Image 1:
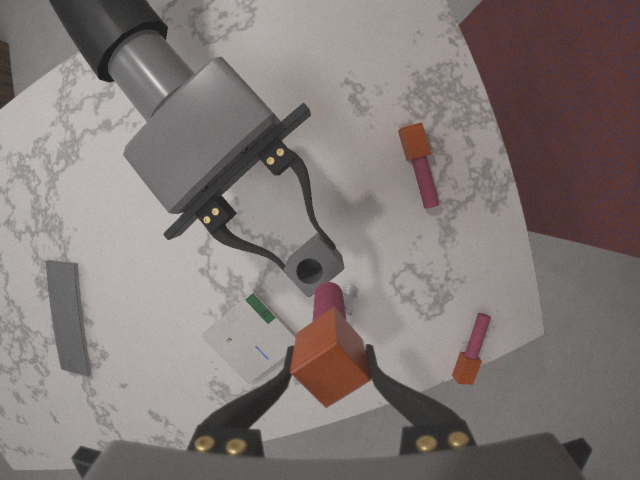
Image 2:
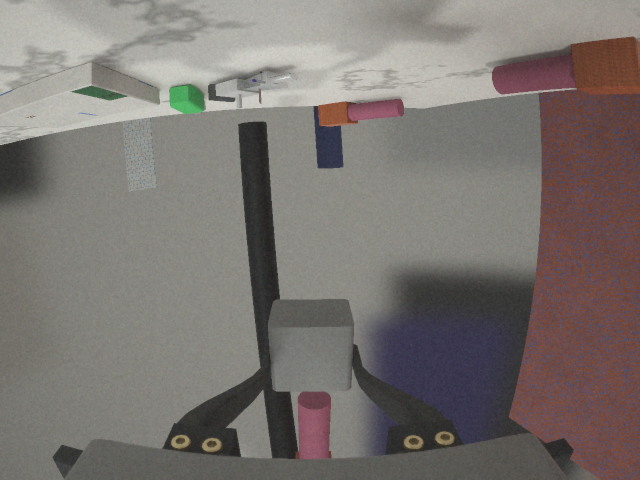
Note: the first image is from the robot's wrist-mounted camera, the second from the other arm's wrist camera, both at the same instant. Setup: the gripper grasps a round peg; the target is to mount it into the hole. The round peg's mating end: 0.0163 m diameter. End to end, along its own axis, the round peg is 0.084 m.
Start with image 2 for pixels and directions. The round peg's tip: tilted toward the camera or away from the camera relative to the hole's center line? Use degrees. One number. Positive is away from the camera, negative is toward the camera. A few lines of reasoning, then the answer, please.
Tip at (314, 398)
30 mm back along its center line: (314, 440)
If it were straight, that would be at (314, 440)
The difference has a component of 0.5 px away from the camera
At about 1.28 px/mm, that's 0.5 / 1.28 = 0.4 mm
Its tail end leans asin(0.4 / 30) = 1° that way, so its tip points toward the camera
Answer: -1

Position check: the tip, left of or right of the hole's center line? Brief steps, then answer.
Tip at (314, 398), hole at (304, 375)
Gap along the axis ≈ 24.0 mm
Pushed straight in, it lands at (313, 358)
Its miss has a component of 9.9 px right
Scale that way ≈ 2.27 px/mm
Offset = 9.9 / 2.27 = 4.4 mm
Answer: Right

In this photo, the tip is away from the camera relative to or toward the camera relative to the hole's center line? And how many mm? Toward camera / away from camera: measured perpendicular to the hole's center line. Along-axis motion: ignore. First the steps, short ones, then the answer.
Image 2: tip at (314, 398), hole at (304, 375)
Image 1: tip at (328, 295), hole at (309, 271)
Let g be the gap along the axis, d the offset away from image 2's camera, and s the offset to the right in image 2
s ≈ 4.3 mm
In image 2 it looks 12.0 mm out along the axis: 0.82 g - 0.58 d + 0.01 s = 12.0
In image 1 it looks 12.1 mm out along the axis: 0.28 g + 0.64 d - 0.72 s = 12.1
Solving: g = 24.0 mm, d = 13.3 mm
Answer: 13.3 mm away
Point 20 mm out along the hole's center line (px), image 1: (308, 281)
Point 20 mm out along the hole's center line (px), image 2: (305, 410)
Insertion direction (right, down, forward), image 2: [0.00, -0.97, -0.24]
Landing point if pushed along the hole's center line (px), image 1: (328, 282)

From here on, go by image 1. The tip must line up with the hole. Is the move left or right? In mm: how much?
12.2 mm left

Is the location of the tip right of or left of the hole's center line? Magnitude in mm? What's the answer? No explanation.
12.2 mm right
